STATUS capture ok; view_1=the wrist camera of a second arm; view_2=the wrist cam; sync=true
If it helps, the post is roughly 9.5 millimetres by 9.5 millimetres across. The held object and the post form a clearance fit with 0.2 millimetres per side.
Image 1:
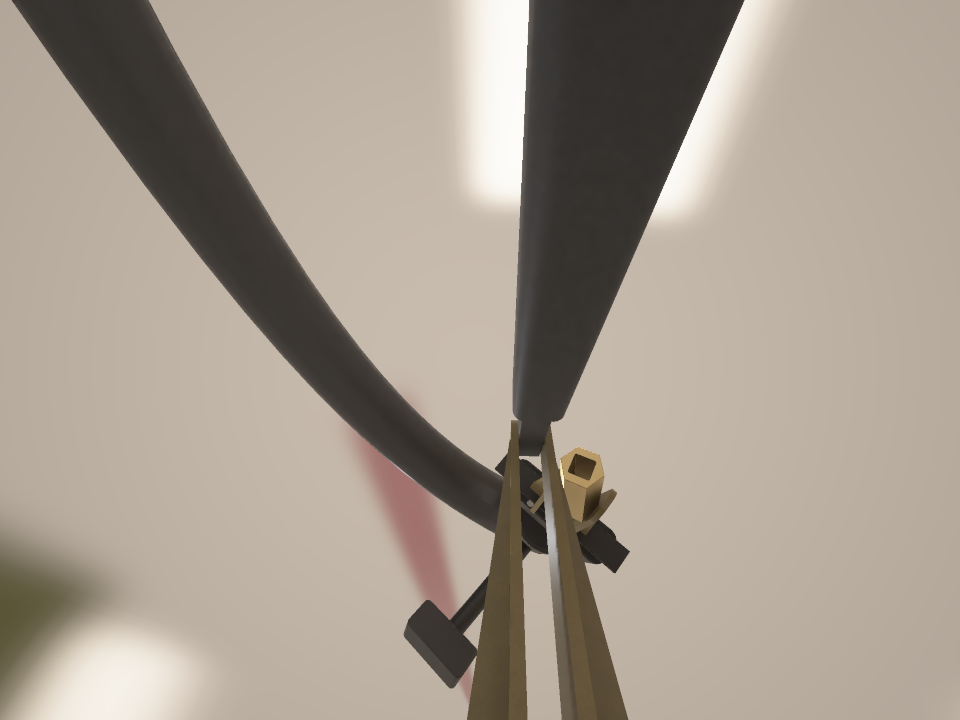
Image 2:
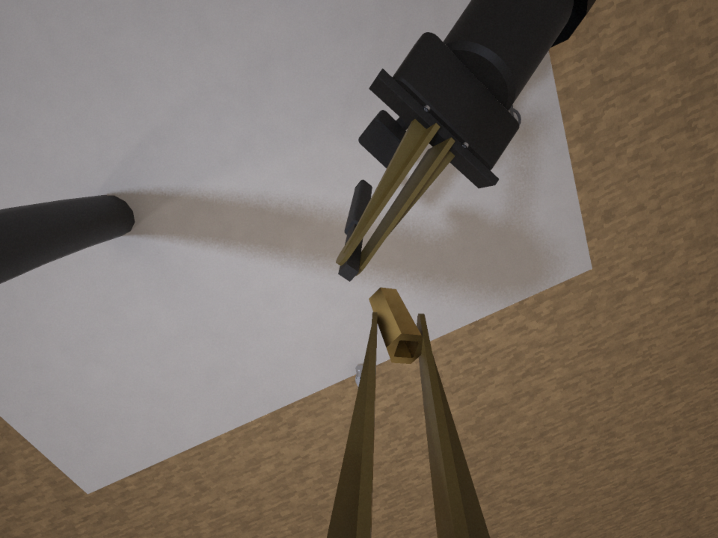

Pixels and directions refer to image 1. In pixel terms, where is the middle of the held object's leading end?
[582, 466]
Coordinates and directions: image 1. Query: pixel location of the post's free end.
[528, 444]
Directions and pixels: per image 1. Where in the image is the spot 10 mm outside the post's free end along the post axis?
[526, 450]
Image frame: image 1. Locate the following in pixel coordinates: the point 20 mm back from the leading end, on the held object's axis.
[580, 484]
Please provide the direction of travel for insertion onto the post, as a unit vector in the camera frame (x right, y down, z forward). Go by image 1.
[-0.07, -0.42, -0.90]
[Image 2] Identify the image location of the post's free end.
[348, 273]
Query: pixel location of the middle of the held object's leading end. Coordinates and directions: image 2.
[384, 300]
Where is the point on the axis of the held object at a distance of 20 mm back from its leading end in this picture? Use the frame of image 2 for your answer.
[393, 319]
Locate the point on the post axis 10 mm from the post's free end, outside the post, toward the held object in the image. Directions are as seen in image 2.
[346, 282]
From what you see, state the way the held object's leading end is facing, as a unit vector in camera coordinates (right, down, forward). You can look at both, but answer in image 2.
[-0.14, -0.44, 0.89]
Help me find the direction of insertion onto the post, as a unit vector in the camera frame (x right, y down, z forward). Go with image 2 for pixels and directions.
[0.08, -0.55, 0.83]
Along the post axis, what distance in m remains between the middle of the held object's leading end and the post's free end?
0.013 m
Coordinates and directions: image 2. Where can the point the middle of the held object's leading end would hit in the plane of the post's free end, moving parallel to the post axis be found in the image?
[384, 287]
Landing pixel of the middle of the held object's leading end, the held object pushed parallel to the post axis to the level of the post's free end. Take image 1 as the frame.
[587, 460]
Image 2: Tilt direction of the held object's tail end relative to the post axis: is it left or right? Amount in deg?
13° right
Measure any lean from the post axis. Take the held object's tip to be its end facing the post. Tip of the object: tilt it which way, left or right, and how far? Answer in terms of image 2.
13° to the right
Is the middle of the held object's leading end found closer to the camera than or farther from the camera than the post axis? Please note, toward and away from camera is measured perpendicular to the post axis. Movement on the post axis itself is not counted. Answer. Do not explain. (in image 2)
Farther
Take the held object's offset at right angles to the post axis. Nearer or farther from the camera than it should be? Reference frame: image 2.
farther
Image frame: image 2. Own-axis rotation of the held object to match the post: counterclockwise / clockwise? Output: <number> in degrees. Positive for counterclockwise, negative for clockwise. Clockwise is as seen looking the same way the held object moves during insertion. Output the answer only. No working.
-25
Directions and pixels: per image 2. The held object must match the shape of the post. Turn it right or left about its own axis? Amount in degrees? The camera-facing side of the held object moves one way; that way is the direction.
25° right
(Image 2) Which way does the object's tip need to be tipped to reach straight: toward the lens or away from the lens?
Toward the lens, by 8°.
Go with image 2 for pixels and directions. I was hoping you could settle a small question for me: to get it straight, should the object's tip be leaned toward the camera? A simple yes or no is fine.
Yes
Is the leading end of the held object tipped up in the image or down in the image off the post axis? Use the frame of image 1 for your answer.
Up
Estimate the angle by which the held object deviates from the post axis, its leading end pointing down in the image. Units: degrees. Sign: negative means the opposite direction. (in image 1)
-14
